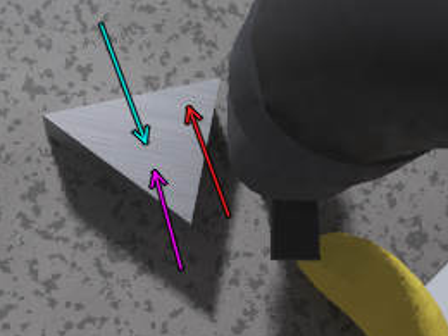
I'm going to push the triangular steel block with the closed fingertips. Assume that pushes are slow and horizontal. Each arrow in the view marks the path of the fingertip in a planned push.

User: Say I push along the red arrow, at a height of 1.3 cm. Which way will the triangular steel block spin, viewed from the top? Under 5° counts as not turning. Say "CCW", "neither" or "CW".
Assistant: CCW
